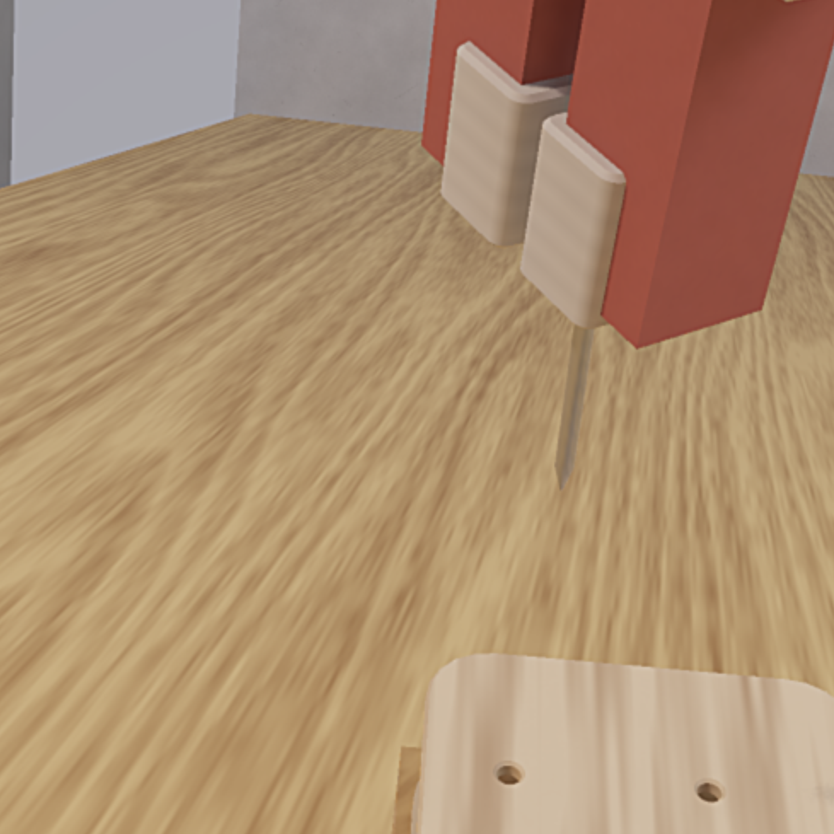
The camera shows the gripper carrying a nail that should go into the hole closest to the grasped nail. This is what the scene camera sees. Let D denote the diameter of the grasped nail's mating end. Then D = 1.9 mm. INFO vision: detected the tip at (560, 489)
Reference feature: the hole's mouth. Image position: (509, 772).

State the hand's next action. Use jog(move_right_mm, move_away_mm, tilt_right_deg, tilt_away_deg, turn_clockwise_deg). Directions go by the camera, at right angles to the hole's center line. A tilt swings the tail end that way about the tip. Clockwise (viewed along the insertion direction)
jog(-0.3, 0.4, 1, -2, 0)
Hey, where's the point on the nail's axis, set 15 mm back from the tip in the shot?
(579, 359)
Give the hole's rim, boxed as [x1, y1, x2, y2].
[496, 763, 521, 782]
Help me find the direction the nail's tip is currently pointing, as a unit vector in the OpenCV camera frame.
[-0.07, 0.76, 0.65]
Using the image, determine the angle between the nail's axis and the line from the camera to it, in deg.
53°
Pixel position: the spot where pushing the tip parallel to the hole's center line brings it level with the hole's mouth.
(511, 776)
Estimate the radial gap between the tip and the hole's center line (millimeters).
0.5 mm
